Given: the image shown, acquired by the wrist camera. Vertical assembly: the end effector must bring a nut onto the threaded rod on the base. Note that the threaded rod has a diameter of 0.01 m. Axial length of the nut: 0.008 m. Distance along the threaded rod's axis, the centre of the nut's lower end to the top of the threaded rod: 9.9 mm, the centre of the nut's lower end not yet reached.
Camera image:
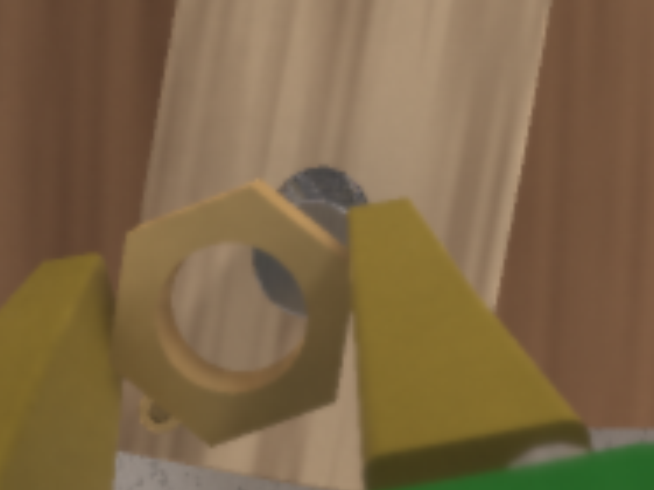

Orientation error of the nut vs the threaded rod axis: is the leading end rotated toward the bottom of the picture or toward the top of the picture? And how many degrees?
2° down
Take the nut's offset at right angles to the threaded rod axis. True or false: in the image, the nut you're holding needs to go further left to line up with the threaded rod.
False
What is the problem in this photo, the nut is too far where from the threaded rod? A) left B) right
A
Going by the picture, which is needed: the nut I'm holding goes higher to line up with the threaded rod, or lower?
higher
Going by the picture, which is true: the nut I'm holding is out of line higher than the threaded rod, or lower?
lower
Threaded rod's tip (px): [311, 259]
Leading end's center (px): [241, 301]
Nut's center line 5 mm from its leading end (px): [235, 311]
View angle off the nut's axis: 9°
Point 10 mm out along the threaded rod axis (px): [307, 278]
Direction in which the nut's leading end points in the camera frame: [0.06, 0.04, 1.00]
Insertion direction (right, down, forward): [0.05, 0.00, 1.00]
